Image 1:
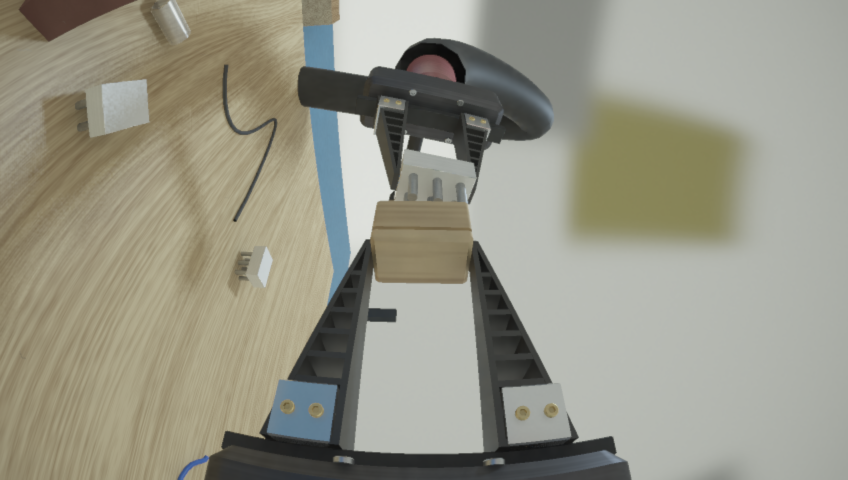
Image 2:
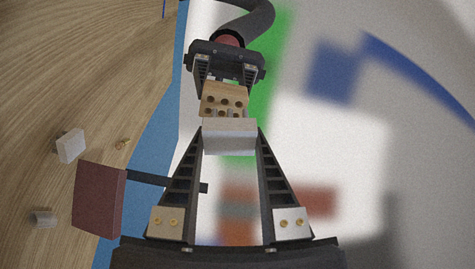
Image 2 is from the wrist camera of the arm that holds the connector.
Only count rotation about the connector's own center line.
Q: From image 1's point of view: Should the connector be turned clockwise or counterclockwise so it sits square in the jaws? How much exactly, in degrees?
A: 0 degrees
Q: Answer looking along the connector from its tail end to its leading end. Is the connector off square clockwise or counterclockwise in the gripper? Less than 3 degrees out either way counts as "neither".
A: neither
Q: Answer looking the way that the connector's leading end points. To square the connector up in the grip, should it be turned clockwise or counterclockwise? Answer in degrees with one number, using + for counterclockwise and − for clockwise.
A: 0
